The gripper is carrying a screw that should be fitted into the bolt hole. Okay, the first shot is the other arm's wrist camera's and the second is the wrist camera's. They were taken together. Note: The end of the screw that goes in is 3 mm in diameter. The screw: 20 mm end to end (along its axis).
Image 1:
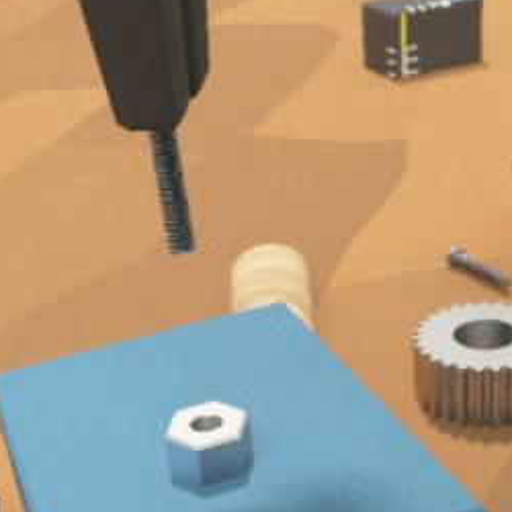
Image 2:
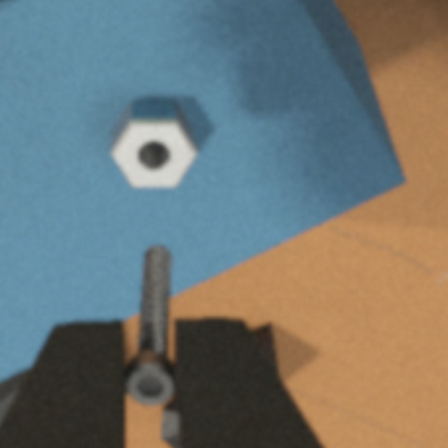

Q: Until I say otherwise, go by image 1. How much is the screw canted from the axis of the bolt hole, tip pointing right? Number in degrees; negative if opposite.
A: 1
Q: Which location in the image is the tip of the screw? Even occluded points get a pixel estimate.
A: (182, 250)
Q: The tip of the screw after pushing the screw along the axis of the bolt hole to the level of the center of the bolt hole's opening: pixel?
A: (208, 422)
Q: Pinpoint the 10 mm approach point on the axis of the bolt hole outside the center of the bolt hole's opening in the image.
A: (194, 344)
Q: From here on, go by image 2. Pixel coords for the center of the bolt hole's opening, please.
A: (154, 155)
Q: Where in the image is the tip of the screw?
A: (158, 256)
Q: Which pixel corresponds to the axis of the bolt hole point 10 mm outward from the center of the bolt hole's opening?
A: (156, 201)
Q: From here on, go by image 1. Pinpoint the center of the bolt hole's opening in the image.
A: (206, 422)
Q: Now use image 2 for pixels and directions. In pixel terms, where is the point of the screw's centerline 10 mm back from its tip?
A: (154, 317)
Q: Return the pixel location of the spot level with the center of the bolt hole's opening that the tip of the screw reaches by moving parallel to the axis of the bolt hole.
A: (153, 153)
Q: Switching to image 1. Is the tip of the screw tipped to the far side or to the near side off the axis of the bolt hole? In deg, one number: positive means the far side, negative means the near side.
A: -4
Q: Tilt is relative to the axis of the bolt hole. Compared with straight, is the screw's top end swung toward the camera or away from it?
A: The top end is swung away from the camera.
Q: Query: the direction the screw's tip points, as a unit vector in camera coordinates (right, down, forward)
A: [0.12, 0.87, 0.48]
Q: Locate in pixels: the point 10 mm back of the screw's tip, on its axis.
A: (165, 154)
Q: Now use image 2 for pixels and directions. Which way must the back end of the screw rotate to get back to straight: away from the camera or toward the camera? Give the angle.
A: Toward the camera, 2°
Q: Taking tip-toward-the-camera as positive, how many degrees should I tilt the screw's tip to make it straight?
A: -2 degrees
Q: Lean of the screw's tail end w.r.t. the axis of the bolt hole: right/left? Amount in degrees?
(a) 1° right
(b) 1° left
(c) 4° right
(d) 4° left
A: d
